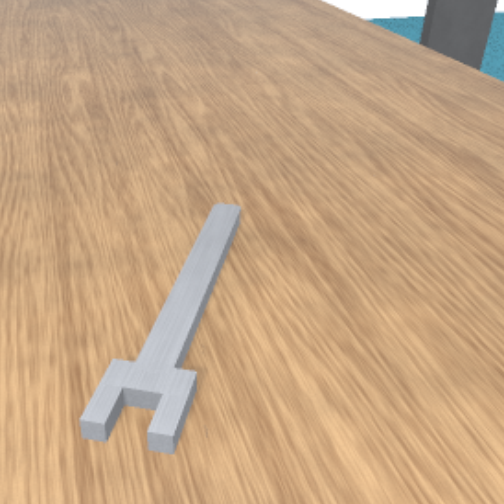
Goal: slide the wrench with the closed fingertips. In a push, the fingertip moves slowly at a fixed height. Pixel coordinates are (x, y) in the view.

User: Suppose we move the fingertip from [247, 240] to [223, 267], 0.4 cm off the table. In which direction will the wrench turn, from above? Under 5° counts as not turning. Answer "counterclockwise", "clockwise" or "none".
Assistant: none
